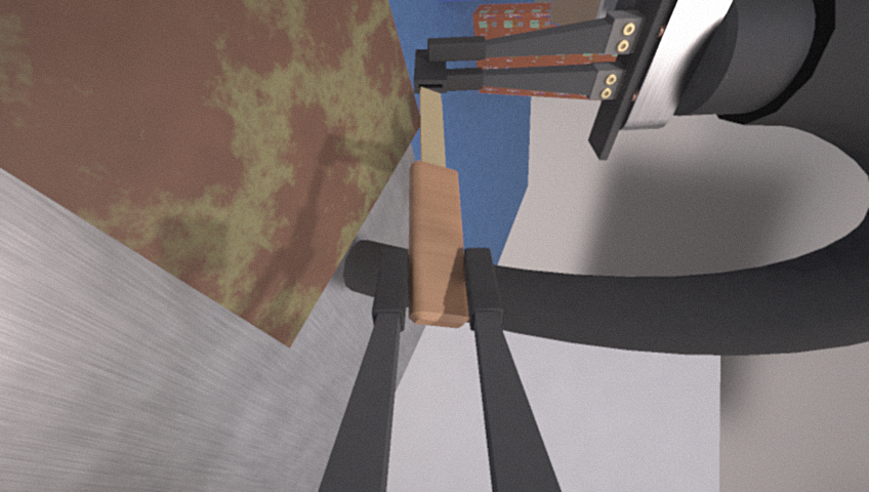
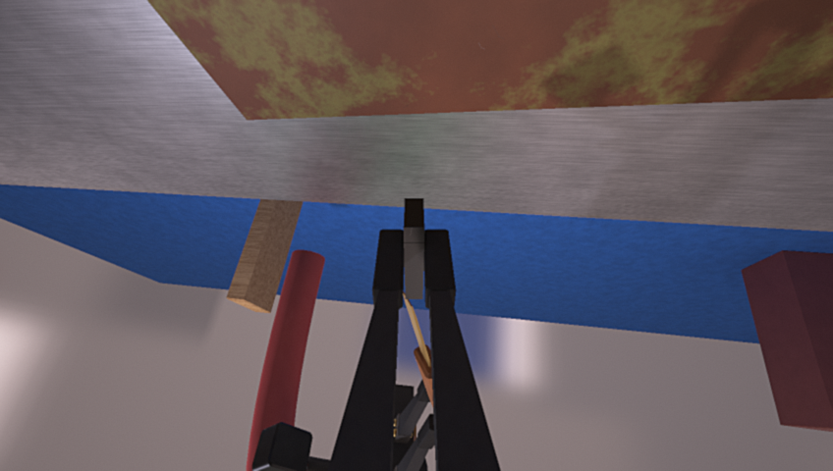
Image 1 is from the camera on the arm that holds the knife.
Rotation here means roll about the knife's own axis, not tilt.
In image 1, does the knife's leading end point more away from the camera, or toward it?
Away
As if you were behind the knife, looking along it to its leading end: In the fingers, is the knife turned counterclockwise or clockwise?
Clockwise
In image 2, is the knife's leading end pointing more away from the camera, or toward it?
Toward
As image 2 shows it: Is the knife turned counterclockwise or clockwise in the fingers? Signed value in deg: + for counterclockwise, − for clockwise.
24
